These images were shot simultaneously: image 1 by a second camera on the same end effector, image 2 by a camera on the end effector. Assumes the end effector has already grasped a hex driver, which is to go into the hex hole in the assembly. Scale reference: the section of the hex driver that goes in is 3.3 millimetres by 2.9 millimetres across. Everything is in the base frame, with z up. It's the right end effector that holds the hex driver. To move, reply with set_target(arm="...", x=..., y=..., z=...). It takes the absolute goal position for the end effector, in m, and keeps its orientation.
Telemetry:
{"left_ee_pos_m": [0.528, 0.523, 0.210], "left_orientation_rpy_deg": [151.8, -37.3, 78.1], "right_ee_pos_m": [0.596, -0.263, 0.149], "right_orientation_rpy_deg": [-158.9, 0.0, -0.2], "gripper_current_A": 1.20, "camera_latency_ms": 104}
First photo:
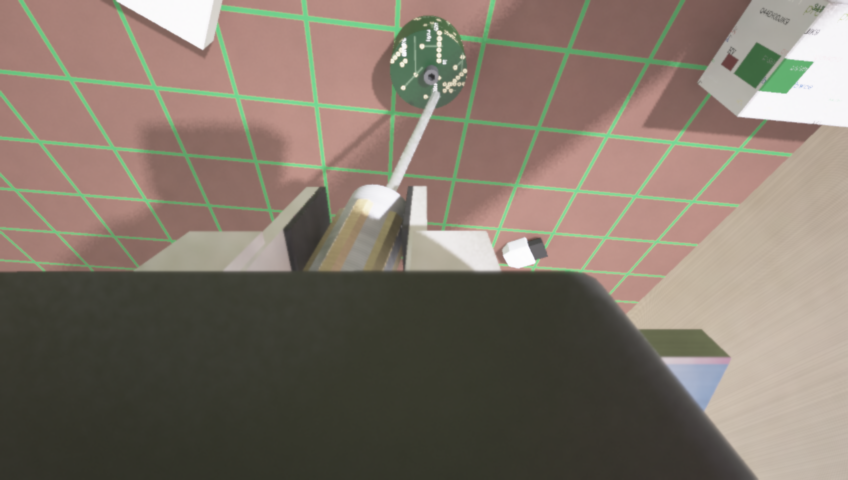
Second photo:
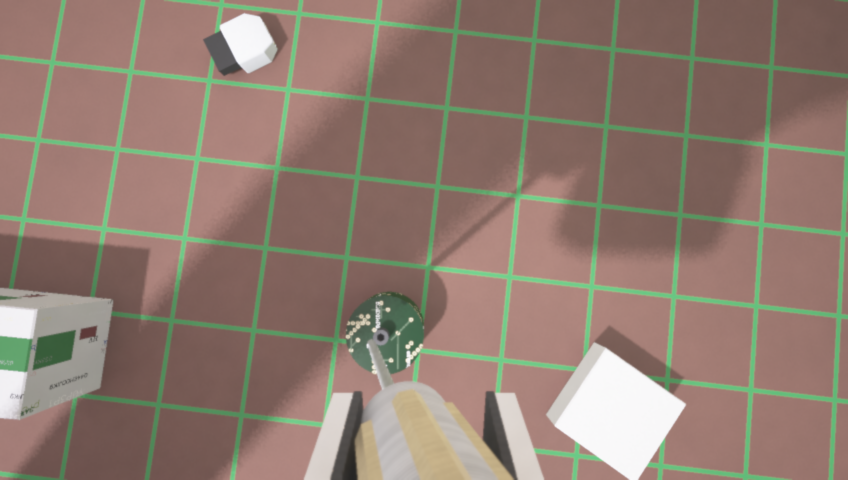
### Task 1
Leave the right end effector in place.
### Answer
set_target(arm="right", x=0.596, y=-0.263, z=0.149)
